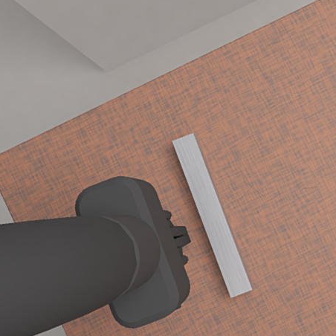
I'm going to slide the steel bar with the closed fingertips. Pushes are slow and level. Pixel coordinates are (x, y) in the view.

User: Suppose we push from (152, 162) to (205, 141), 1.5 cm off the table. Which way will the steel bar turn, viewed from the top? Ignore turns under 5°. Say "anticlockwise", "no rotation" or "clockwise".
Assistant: clockwise
